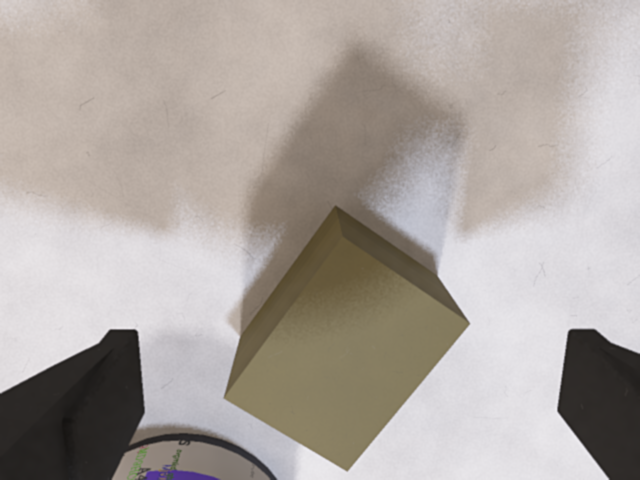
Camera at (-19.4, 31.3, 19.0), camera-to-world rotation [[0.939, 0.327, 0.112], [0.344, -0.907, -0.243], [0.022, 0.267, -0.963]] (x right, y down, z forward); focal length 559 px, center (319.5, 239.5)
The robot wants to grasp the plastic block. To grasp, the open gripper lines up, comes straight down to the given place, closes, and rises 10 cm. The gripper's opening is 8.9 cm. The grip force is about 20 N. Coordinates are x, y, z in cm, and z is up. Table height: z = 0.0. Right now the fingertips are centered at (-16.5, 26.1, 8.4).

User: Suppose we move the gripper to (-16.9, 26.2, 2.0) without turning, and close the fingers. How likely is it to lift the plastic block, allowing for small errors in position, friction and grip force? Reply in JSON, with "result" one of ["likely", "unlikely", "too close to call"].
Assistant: {"result": "too close to call"}

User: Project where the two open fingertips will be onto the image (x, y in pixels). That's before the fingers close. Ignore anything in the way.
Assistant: (185, 267) and (462, 268)

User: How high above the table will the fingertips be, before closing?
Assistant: 2.0 cm

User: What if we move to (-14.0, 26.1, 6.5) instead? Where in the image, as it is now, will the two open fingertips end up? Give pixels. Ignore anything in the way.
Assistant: (259, 364) and (615, 363)

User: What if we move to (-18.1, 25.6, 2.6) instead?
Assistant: (139, 280) and (426, 281)

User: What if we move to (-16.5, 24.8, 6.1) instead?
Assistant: (154, 371) and (499, 370)
